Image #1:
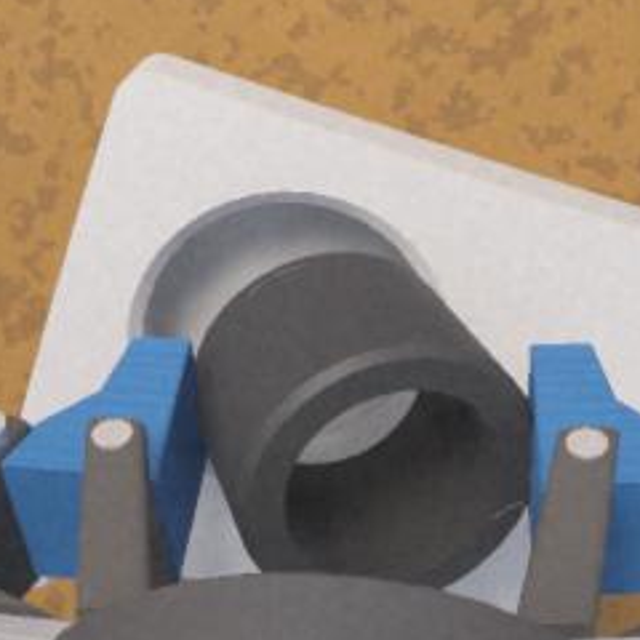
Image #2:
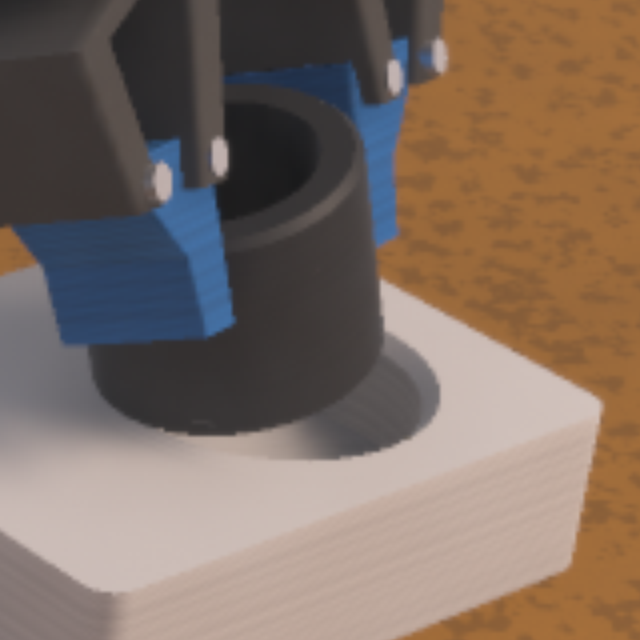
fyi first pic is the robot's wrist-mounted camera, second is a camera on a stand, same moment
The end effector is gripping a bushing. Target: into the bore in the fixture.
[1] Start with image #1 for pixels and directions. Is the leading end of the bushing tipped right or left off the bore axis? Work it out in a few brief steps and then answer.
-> Leading end at (328, 379)
20 mm back along its center line: (374, 455)
If it were straight, that would be at (335, 438)
The difference has a component of 37.3 px right
At about 8.27 px/mm, that's 37.3 / 8.27 = 4.5 mm
Its tail end leans asin(4.5 / 20) = 13° that way, so its leading end points left
So: left
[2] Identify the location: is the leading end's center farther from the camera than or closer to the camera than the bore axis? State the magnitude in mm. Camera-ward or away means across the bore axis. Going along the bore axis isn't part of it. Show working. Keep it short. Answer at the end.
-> Image #1: leading end at (328, 379), bore at (289, 349)
Image #2: leading end at (236, 346), bore at (265, 374)
Let g be the gap along the axis, d the offset away from image #1's camera, and s the offset to the right in image #1
s ≈ 4.9 mm
In image #1 it looks 4.2 mm out along the axis: 0.34 g + 0.94 d - 0.04 s = 4.2
In image #2 it looks 3.0 mm out along the axis: 0.89 g + 0.15 d - 0.43 s = 3.0
Solving: g = 5.3 mm, d = 2.8 mm
So: 2.8 mm farther
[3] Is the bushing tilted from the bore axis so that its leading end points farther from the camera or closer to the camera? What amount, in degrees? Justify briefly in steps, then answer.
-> Leading end at (328, 379)
20 mm back along its center line: (374, 455)
If it were straight, that would be at (335, 438)
The difference has a component of 22.7 px farther from the camera
At about 7.39 px/mm, that's 22.7 / 7.39 = 3.1 mm
Its tail end leans asin(3.1 / 20) = 9° that way, so its leading end points closer to the camera
So: 9° closer
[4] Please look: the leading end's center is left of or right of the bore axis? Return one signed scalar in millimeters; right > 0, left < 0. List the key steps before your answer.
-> Leading end at (328, 379), bore at (289, 349)
Gap along the axis ≈ 5.3 mm
Pushed straight in, it lands at (326, 365)
Its miss has a component of 35.4 px right
Scale that way ≈ 7.17 px/mm
Offset = 35.4 / 7.17 = 4.9 mm
So: +4.9
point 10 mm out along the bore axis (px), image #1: (290, 375)
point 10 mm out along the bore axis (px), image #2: (276, 305)
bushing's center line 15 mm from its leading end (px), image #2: (223, 250)
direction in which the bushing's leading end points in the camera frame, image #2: [0.19, 0.73, 0.66]
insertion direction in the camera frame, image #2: [-0.06, 0.82, 0.57]
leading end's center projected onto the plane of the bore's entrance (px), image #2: (231, 383)
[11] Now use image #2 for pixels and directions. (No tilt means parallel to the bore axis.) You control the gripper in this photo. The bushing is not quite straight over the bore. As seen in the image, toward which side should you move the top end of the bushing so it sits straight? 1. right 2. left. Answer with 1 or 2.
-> 1
